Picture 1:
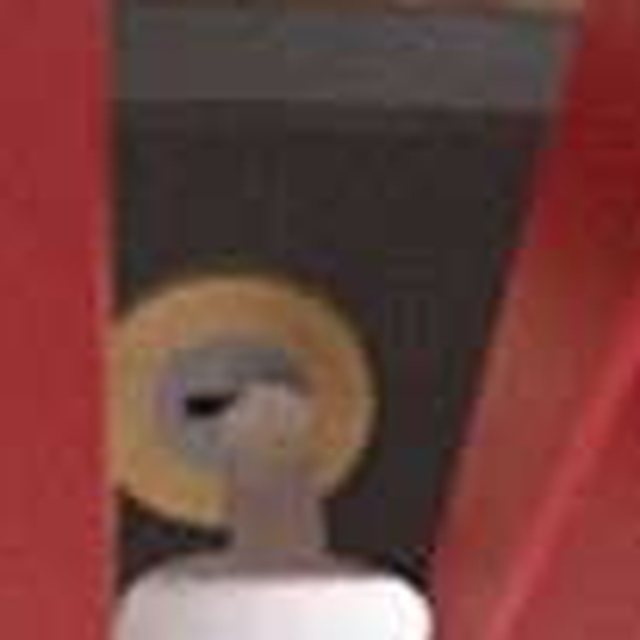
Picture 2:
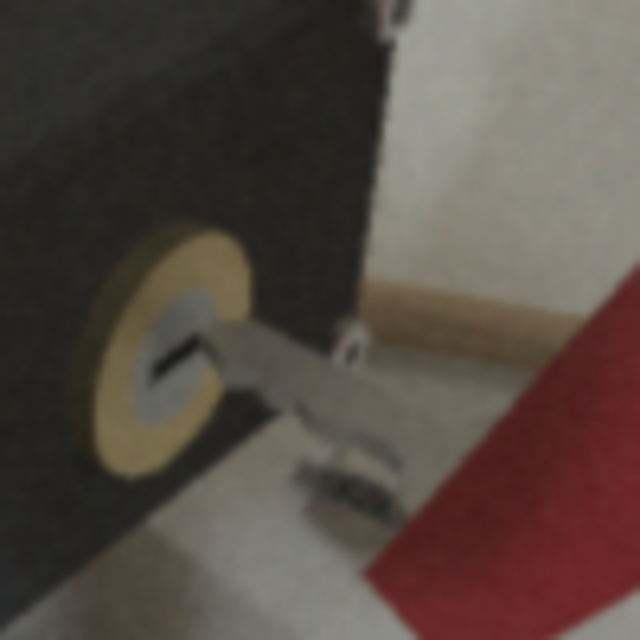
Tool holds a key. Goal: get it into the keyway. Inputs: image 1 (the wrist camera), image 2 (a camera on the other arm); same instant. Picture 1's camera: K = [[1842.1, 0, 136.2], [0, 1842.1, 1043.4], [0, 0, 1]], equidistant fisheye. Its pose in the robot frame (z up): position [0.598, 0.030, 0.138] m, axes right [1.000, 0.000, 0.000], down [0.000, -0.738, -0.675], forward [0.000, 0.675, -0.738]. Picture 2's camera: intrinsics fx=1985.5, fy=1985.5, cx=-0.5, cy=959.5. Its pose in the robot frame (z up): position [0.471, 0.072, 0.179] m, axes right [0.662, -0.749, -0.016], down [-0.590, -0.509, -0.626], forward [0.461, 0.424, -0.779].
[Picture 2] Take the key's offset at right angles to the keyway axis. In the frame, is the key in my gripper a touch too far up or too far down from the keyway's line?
up
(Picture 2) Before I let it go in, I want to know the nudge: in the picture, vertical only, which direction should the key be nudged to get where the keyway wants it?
Down
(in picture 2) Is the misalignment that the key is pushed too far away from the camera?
Yes
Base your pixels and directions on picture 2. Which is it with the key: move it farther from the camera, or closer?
Move it closer to the camera, 1.0 mm.
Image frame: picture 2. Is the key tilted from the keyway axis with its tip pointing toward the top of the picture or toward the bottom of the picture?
up
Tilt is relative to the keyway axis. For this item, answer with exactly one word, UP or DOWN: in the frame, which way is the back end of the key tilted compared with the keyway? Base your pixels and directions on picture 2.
DOWN
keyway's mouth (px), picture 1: [229, 406]
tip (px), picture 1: [264, 395]
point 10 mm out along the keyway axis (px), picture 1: [234, 463]
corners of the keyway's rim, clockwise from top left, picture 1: [183, 392], [277, 393], [275, 419], [182, 418]
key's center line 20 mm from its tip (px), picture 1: [269, 523]
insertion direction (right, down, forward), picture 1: [0.00, -0.74, 0.67]
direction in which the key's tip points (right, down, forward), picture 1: [0.04, -0.76, 0.65]
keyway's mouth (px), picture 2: [174, 358]
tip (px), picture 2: [205, 335]
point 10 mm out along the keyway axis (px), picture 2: [256, 398]
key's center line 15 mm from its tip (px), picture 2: [327, 401]
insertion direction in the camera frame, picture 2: [-0.75, -0.51, 0.42]
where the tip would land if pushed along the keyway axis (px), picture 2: [193, 329]
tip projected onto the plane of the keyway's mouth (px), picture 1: [263, 387]
